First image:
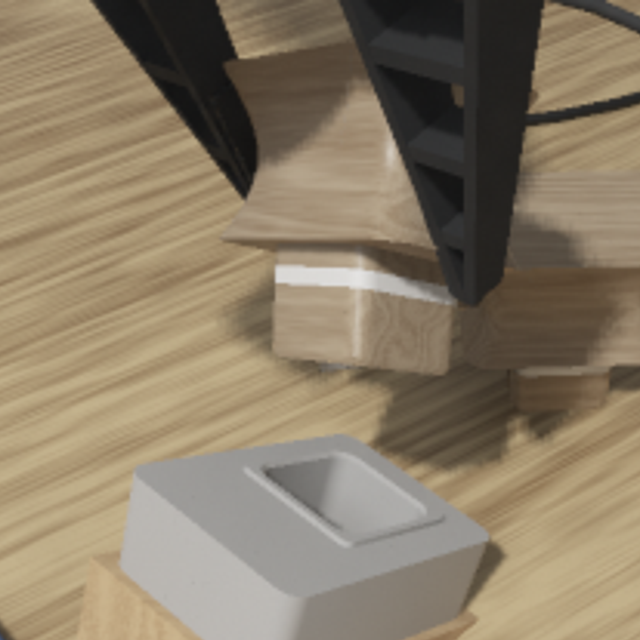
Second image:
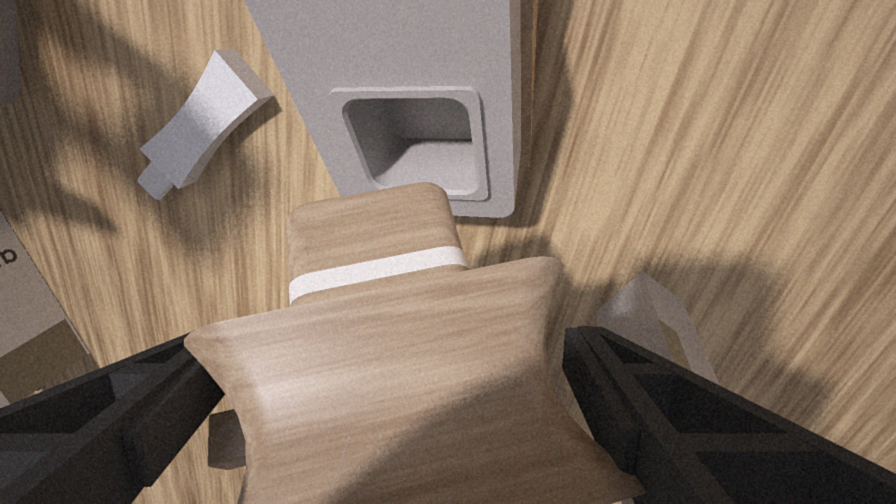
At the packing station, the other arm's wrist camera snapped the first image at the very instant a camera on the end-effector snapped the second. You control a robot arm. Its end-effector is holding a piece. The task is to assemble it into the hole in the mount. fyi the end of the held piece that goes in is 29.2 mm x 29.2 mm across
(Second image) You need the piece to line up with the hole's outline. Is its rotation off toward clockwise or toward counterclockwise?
It's off toward clockwise.
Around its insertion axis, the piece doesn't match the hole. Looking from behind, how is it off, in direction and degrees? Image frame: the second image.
Clockwise by 8°
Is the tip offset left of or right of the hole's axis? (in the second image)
left
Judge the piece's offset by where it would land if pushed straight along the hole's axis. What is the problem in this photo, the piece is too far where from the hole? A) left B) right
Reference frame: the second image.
A
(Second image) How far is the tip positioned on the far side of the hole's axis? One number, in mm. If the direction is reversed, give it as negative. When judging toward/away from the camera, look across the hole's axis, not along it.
-6.5
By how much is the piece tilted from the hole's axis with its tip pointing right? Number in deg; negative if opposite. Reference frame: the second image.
-23
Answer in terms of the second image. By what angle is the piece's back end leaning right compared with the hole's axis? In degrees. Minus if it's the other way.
23
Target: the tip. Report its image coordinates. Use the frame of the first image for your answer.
(361, 366)
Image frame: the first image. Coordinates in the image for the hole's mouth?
(346, 490)
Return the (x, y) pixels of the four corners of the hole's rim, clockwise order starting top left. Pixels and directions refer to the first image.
(257, 466), (345, 451), (431, 513), (347, 534)
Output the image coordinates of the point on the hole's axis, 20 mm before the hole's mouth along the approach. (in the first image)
(369, 413)
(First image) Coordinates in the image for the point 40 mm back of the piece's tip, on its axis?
(374, 158)
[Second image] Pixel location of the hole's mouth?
(414, 151)
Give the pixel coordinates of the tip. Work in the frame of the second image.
(374, 234)
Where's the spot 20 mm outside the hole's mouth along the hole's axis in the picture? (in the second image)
(395, 212)
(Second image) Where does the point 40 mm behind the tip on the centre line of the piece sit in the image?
(412, 442)
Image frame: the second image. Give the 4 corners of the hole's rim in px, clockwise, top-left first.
(340, 102), (466, 101), (477, 193), (374, 189)
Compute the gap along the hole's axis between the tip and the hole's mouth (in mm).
31.7 mm
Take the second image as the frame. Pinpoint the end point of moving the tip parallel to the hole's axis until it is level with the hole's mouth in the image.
(409, 129)
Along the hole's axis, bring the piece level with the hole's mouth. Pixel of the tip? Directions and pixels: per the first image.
(325, 494)
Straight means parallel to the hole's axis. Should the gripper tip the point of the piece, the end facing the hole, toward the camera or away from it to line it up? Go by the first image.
Away from it
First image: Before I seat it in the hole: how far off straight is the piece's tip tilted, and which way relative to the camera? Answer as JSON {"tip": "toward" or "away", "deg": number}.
{"tip": "toward", "deg": 20}
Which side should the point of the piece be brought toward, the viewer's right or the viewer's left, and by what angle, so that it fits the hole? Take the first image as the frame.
The viewer's left, 13°
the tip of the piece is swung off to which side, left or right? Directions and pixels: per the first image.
right
